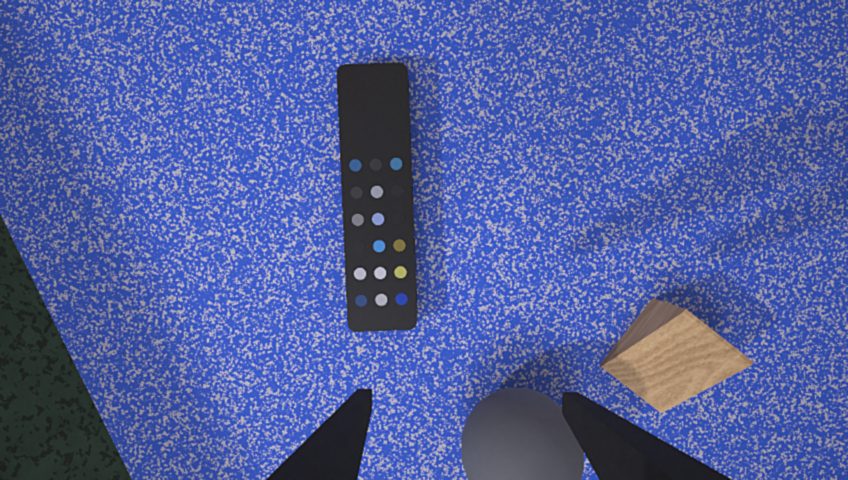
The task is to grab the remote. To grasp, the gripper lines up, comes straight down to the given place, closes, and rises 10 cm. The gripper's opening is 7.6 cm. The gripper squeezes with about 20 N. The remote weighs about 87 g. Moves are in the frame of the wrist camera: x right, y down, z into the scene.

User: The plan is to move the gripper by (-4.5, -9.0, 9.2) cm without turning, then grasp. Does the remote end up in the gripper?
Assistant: Yes.

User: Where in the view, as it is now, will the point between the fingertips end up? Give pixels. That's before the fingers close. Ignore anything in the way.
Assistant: (378, 198)
